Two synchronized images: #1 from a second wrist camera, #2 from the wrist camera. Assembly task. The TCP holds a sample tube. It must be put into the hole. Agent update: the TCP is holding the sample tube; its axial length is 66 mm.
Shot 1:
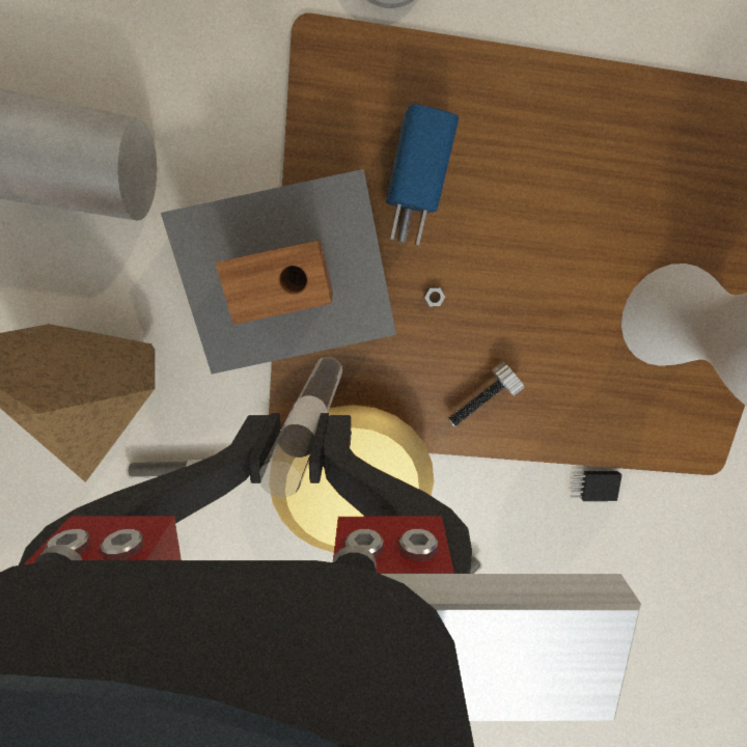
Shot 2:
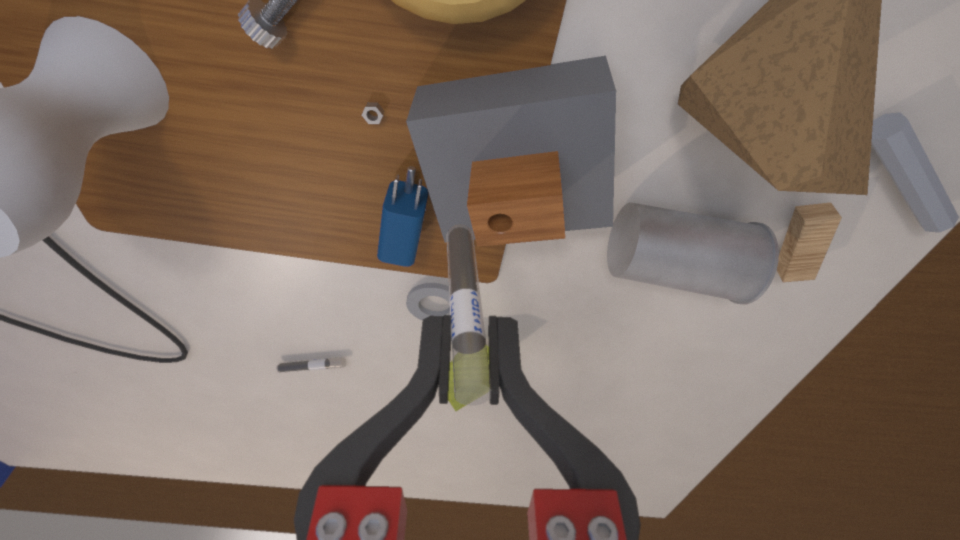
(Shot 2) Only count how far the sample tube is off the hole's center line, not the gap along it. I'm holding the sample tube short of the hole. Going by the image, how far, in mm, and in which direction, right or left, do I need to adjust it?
15.6 mm, right

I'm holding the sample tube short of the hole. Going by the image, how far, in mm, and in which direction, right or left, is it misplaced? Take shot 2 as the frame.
15.6 mm, left

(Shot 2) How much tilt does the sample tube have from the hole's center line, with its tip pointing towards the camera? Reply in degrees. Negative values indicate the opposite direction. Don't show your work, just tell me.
-6

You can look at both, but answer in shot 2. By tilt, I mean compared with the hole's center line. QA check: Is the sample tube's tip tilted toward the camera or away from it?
The tip is tilted 6° away from the camera.

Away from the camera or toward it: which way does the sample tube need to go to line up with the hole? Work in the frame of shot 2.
away

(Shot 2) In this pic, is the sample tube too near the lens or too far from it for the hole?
Too near
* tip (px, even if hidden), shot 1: (329, 368)
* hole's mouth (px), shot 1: (293, 279)
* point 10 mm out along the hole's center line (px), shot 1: (290, 282)
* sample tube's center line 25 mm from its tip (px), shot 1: (315, 398)
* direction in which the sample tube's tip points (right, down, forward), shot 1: [0.08, -0.37, 0.92]
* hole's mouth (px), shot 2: (500, 223)
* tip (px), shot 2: (459, 234)
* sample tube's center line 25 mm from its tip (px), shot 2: (463, 281)
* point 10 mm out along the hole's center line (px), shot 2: (499, 239)
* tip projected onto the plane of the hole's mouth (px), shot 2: (467, 172)
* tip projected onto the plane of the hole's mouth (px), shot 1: (331, 344)
